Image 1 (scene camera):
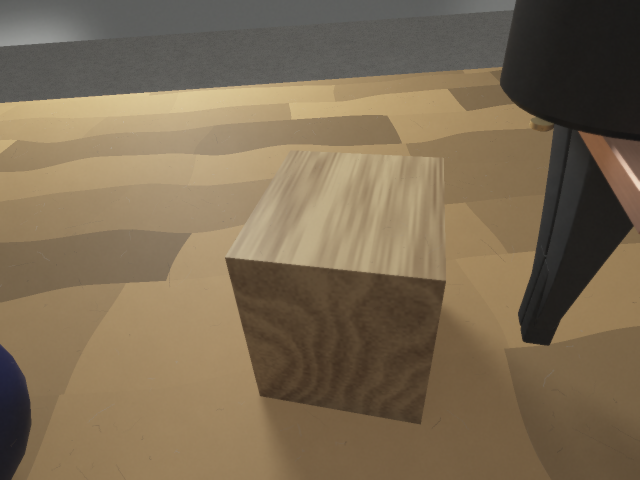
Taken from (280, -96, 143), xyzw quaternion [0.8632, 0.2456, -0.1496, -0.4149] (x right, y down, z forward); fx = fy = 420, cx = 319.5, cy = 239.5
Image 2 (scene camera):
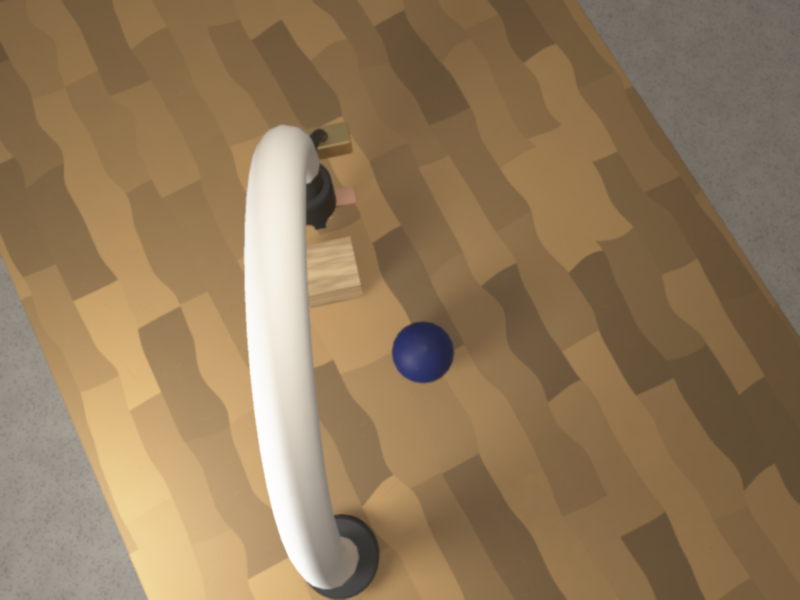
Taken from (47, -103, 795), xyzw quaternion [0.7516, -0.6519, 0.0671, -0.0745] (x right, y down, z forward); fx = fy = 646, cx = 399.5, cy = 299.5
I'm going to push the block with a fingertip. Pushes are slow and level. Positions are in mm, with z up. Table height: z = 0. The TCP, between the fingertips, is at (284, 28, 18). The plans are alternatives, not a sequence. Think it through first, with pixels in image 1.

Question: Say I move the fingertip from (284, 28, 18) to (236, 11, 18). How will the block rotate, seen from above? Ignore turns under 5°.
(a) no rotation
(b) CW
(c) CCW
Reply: Center of mass: (351, 278)
Path: (532, 329) to (392, 310)
Looking along the push, its line passes 1 mm right of the center of mass.
That leaves almost no lever to turn it.
Answer: a

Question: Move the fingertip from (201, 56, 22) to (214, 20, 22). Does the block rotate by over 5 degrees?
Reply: Center of mass: (351, 278)
Path: (367, 221) to (356, 272)
Looking along the push, its line passes 1 mm right of the center of mass.
That leaves almost no lever to turn it.
Answer: No.

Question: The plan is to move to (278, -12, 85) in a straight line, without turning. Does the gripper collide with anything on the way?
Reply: Path of the gripper's tip: (532, 329) to (540, 240)
Height above the table: 18 mm to 85 mm
Nothing is in the way.
Answer: No.

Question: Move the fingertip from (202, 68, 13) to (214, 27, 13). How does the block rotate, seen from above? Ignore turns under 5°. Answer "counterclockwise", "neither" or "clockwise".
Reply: Center of mass: (351, 278)
Path: (380, 222) to (363, 275)
Looking along the push, its line passes 1 mm right of the center of mass.
That leaves almost no lever to turn it.
Answer: neither

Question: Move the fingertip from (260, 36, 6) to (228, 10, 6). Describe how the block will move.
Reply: Center of mass: (351, 278)
Path: (470, 314) to (373, 325)
The line of the push goes through the center of mass.
That leaves almost no lever to turn it.
Answer: It slides along with almost no turn.

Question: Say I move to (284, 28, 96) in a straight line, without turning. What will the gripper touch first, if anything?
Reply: Path of the gripper's tip: (532, 329) to (610, 127)
Height above the table: 18 mm to 96 mm
Nothing is in the way.
Answer: Nothing
